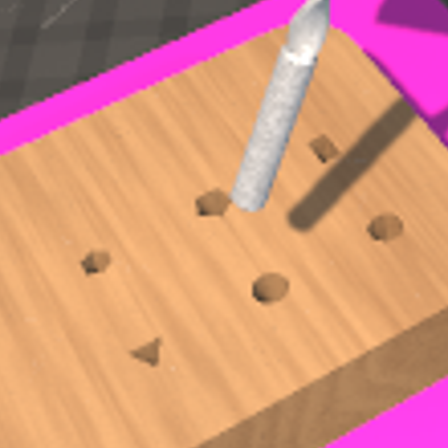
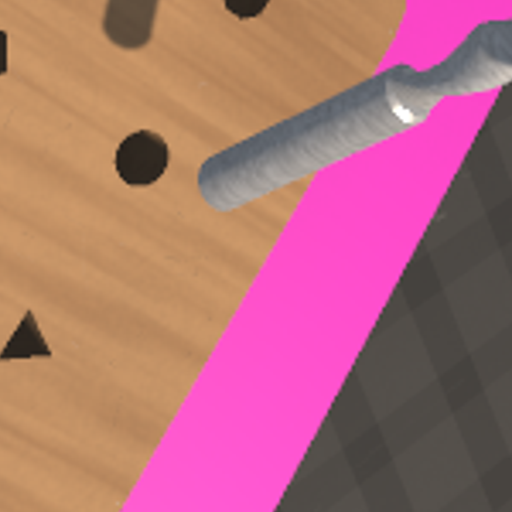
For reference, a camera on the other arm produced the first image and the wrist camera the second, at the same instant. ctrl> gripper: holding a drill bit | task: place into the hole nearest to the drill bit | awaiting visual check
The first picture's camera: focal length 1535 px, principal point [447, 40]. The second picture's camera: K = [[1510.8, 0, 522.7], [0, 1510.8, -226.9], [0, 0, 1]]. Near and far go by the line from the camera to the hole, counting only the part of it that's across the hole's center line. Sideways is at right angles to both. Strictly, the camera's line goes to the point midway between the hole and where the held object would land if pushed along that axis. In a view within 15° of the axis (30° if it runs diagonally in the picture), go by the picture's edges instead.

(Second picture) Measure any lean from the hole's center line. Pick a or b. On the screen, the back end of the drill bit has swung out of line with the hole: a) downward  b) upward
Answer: b
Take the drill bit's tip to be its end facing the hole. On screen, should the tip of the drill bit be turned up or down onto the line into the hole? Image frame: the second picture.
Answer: up
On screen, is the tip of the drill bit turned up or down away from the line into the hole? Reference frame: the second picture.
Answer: down
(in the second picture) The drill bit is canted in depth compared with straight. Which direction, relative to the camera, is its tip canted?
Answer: Toward the camera
